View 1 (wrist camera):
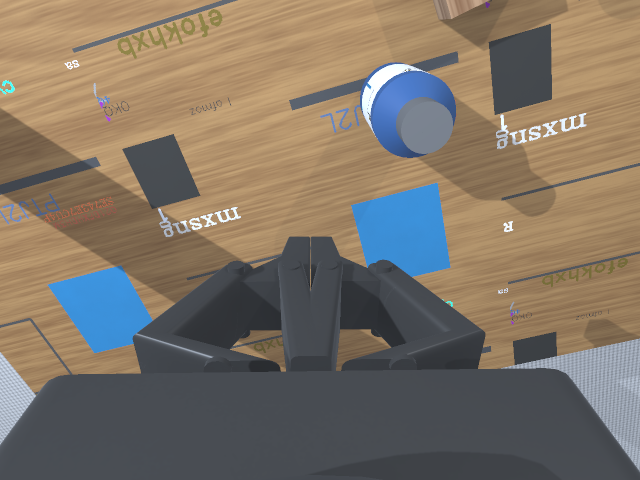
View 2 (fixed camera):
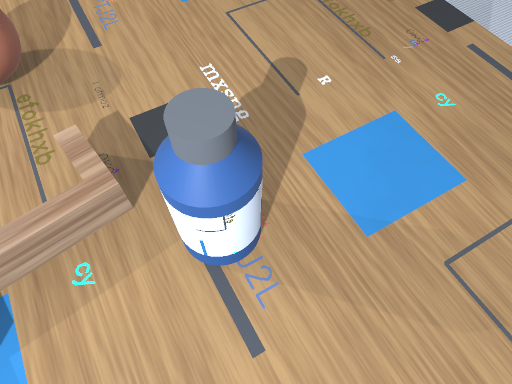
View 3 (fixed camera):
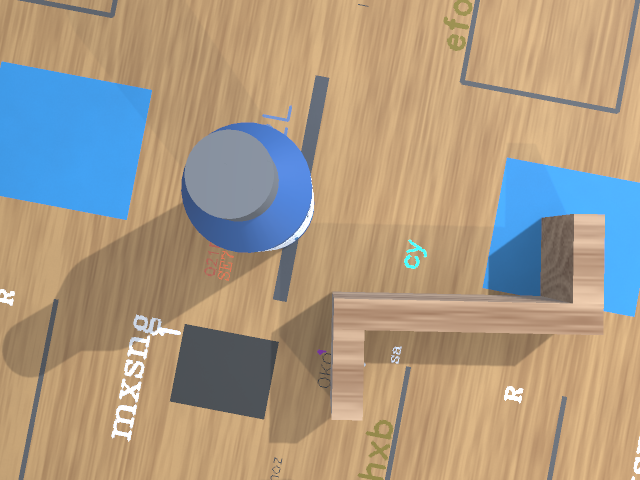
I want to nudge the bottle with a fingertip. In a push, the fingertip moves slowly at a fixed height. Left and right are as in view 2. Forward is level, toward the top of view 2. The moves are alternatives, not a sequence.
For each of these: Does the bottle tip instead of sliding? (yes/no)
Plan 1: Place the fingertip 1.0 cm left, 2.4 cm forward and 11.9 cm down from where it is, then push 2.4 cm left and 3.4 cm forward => yes
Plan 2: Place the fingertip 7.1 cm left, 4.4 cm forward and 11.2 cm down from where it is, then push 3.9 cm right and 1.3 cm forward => yes
